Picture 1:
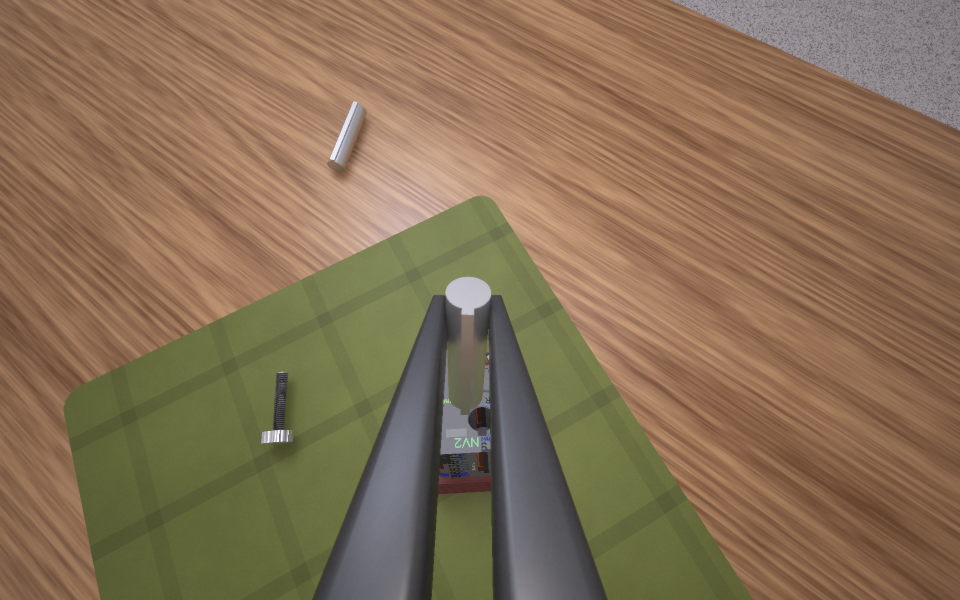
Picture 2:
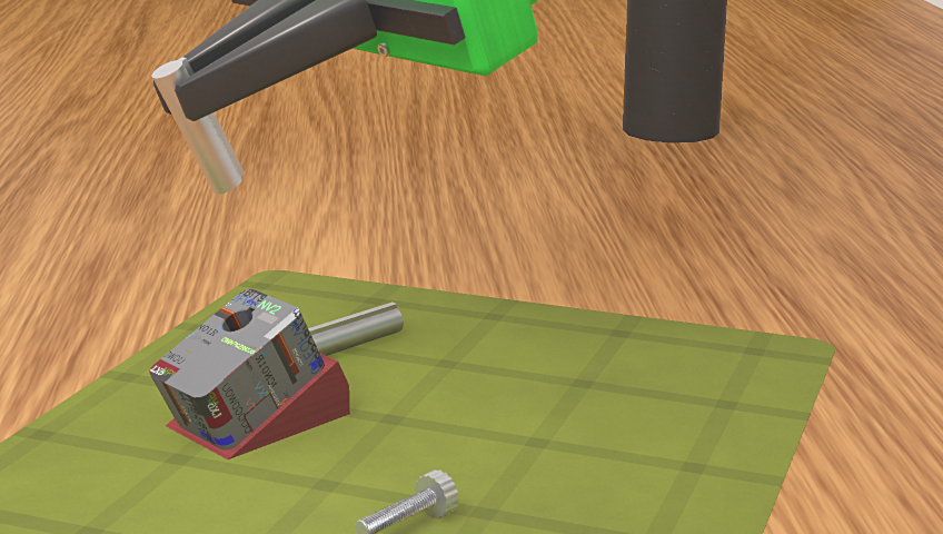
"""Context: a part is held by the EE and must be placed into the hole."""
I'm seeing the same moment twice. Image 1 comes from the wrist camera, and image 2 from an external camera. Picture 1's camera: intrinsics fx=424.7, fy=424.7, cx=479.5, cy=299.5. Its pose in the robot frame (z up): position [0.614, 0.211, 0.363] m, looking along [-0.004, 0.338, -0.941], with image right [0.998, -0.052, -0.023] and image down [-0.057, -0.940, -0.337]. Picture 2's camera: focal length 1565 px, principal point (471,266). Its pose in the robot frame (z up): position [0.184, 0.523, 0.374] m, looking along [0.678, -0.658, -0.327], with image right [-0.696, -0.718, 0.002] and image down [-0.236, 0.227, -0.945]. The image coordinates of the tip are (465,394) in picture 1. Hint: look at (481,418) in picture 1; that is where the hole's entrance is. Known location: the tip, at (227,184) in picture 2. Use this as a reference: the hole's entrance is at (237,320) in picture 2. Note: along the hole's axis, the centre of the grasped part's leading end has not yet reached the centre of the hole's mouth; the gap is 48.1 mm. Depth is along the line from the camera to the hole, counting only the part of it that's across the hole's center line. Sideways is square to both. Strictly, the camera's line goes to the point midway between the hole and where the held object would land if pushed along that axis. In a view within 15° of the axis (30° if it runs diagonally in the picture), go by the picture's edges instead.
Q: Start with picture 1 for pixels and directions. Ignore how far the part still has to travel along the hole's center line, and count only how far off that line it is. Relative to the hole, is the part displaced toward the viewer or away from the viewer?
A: Toward the viewer
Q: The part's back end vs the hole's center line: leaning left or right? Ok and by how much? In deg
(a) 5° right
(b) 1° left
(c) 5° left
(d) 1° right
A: a
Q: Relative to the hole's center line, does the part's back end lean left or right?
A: right
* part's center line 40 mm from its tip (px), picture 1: (468,308)
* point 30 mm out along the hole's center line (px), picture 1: (478,379)
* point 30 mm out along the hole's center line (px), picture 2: (203,254)
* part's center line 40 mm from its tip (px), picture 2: (175,84)
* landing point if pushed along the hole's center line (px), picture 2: (279,293)
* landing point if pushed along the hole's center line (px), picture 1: (473,459)
